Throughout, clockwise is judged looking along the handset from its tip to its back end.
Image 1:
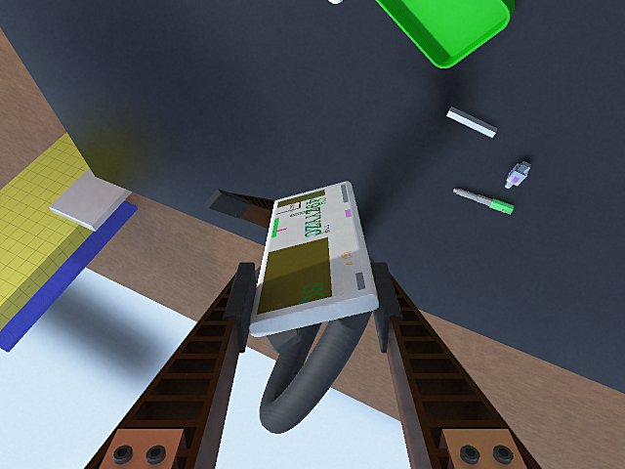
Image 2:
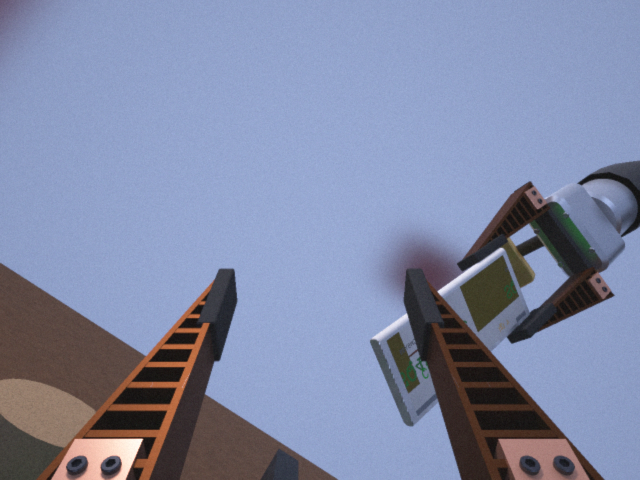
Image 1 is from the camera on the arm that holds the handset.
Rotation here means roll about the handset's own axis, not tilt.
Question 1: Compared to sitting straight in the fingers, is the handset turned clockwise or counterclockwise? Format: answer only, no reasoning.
Clockwise
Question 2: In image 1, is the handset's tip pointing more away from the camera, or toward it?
Away
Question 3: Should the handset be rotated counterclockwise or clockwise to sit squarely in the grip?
Counterclockwise
